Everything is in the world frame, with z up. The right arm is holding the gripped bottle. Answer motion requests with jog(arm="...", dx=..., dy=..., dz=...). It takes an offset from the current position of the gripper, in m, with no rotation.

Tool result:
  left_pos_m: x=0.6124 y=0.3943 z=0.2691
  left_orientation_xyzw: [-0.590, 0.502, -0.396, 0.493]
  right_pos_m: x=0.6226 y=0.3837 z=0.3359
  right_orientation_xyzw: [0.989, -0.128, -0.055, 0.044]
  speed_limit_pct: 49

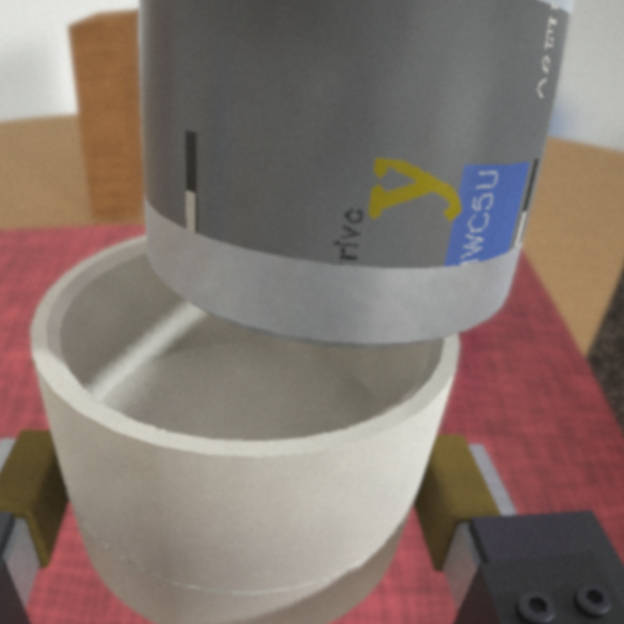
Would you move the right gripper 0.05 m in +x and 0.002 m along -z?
jog(arm="right", dx=0.0500, dy=0.0000, dz=-0.0020)
